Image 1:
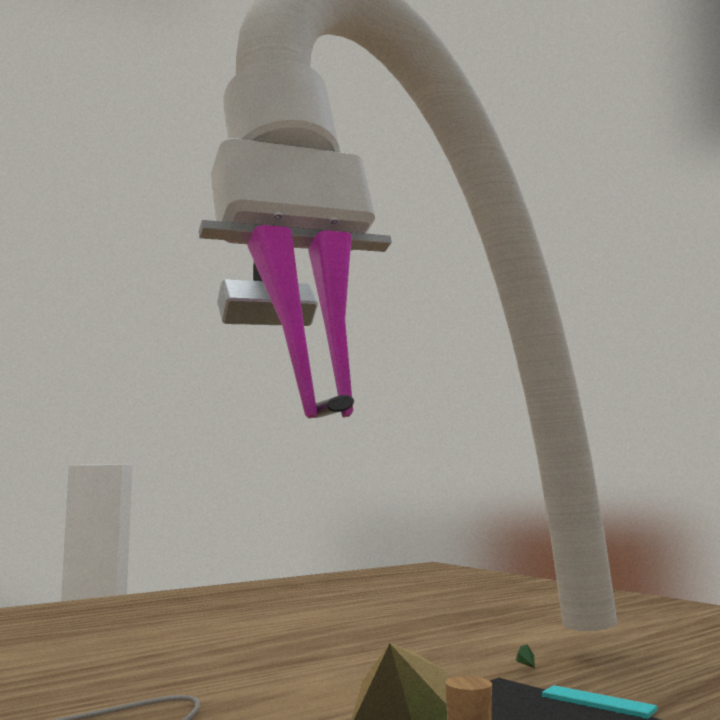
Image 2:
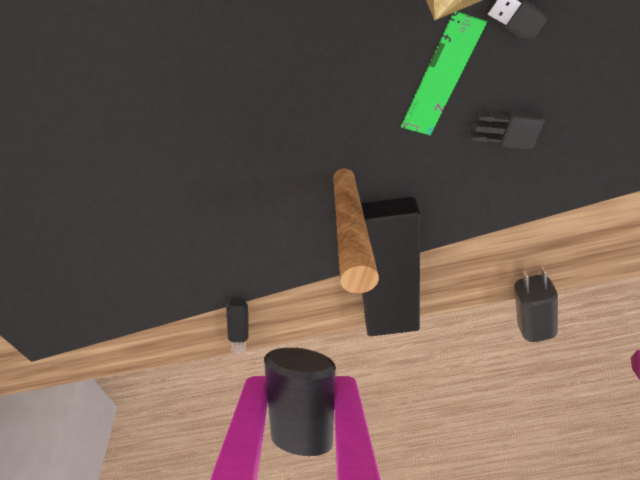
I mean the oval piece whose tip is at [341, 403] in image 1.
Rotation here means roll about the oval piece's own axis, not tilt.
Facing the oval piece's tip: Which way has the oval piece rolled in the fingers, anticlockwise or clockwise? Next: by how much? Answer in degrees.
12° anticlockwise
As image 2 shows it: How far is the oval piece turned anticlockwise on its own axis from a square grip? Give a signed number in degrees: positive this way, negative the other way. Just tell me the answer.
-12
